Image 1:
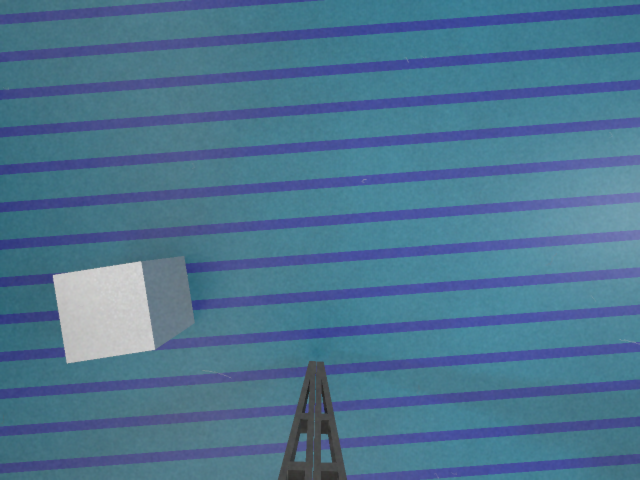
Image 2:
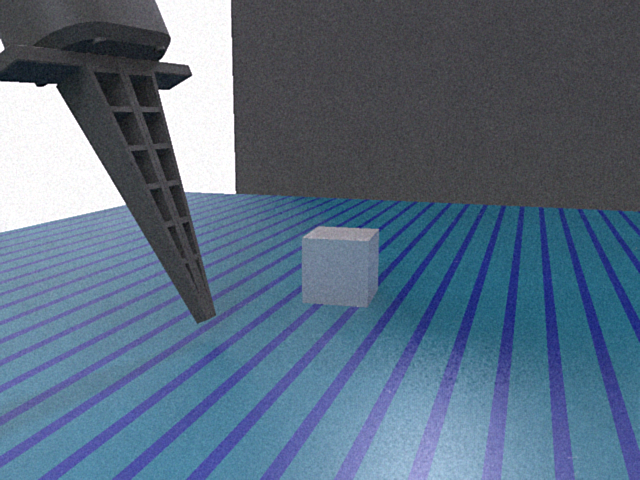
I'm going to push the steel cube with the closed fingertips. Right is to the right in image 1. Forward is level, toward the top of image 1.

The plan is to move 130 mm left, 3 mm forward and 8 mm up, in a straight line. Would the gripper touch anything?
No.

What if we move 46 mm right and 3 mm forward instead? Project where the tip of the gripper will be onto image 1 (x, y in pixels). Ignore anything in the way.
(420, 360)

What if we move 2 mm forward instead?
(316, 362)
